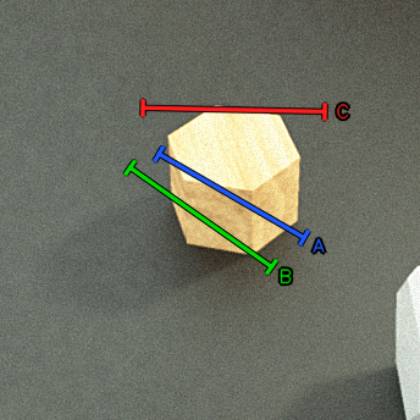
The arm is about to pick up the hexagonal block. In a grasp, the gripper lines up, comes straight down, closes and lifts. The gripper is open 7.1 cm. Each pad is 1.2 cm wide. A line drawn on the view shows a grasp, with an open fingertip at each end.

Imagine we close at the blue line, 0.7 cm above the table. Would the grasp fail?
No
